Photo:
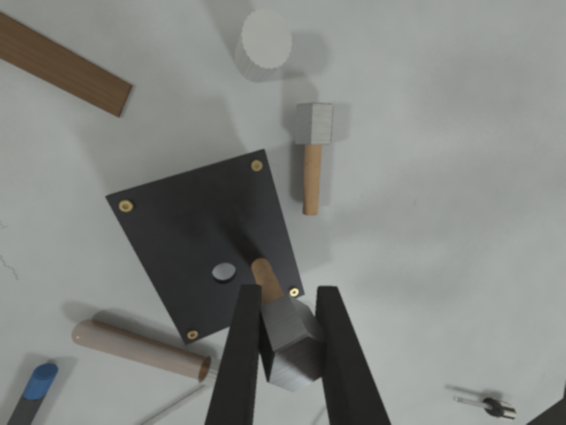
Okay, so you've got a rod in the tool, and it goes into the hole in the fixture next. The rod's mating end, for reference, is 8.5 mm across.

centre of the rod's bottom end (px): (260, 266)
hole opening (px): (224, 273)
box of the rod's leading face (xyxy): [251, 258, 269, 274]
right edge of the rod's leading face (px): (268, 263)
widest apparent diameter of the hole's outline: 25 px
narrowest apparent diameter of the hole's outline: 21 px
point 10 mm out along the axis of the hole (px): (225, 285)
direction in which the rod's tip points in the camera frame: [-0.28, -0.28, 0.92]
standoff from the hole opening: 0.000 m
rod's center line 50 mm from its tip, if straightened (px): (293, 349)
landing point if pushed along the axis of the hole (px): (260, 266)
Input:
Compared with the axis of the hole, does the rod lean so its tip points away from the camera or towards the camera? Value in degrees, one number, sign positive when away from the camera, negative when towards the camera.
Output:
0.0
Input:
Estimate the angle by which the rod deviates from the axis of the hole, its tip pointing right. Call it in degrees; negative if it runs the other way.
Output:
-0.2
